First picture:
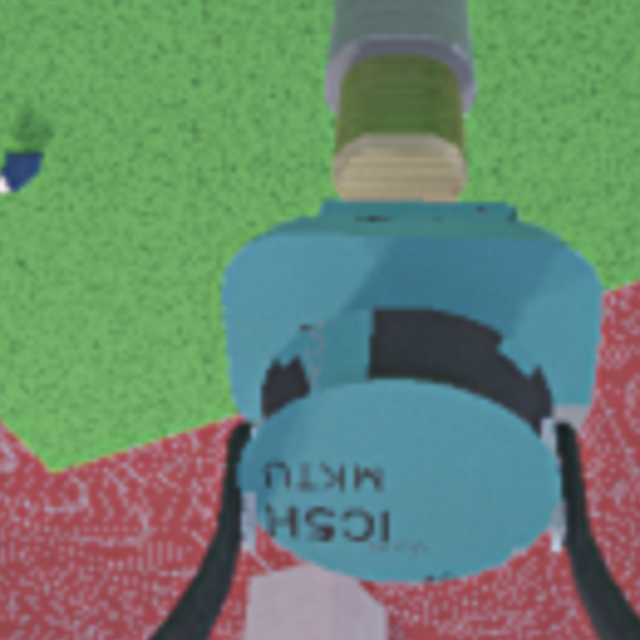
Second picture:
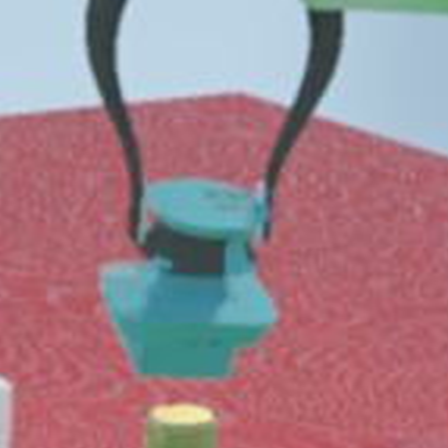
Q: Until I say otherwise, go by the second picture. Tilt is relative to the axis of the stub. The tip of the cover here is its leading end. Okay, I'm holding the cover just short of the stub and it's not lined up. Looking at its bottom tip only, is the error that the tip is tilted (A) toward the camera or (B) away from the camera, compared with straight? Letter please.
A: B
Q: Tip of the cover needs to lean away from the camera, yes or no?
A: No
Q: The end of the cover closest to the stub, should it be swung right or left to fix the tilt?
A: It should be swung right.
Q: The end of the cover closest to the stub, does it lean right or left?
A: It leans left.
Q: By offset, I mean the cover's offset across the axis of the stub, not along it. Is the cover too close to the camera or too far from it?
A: Too far
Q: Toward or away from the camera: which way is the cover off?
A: Away from the camera
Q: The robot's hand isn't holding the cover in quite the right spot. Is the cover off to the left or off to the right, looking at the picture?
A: It's off to the left.
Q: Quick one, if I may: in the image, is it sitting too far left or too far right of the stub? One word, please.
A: left
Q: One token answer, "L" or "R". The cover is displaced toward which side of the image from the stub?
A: L
